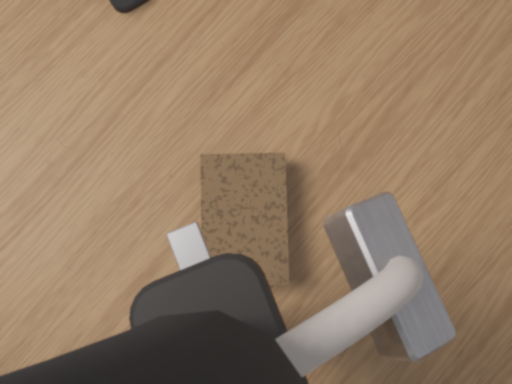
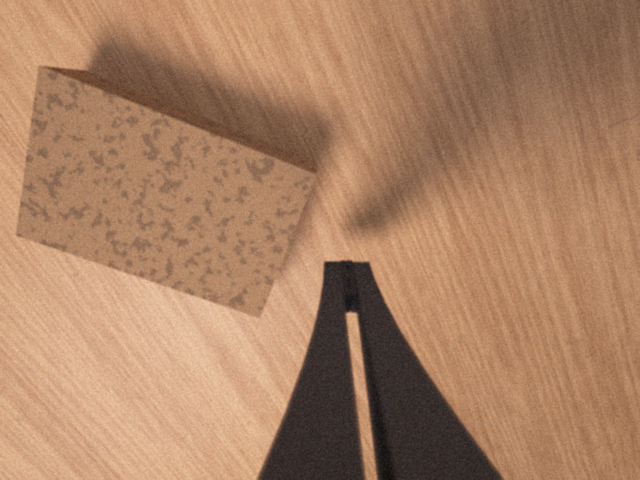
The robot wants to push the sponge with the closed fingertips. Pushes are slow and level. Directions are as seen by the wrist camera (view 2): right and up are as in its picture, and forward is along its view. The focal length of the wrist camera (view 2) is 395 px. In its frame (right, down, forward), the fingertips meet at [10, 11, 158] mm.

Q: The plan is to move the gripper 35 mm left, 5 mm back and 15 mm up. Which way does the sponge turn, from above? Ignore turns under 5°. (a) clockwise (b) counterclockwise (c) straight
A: c

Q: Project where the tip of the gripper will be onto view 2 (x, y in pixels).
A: [257, 229]
